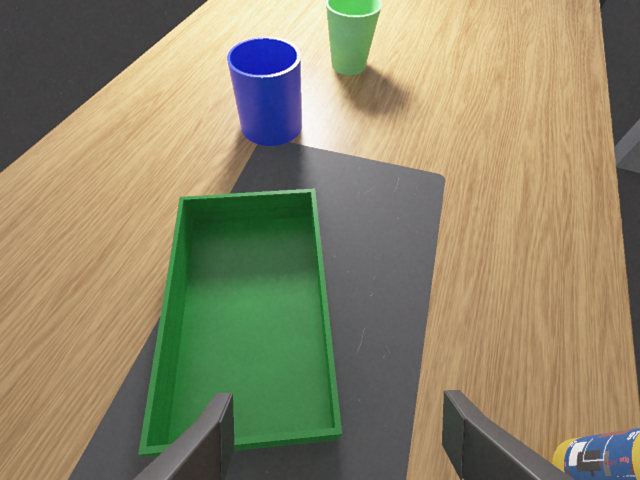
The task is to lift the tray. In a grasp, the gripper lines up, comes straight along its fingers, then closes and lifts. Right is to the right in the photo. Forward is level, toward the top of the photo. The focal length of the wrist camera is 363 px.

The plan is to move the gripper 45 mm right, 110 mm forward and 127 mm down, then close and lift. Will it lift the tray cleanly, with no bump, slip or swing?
No.

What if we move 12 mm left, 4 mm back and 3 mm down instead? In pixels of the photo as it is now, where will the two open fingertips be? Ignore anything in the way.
(205, 432) and (413, 429)

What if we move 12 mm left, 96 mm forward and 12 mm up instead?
(230, 210) and (391, 209)

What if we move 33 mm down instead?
(246, 430) and (422, 427)

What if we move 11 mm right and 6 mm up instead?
(260, 418) and (476, 415)

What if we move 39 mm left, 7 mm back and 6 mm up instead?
(122, 440) and (346, 437)

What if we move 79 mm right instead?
(433, 420) and (638, 418)

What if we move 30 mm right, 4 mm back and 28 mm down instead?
(309, 439) and (491, 437)

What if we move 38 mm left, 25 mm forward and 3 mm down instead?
(155, 357) and (344, 355)
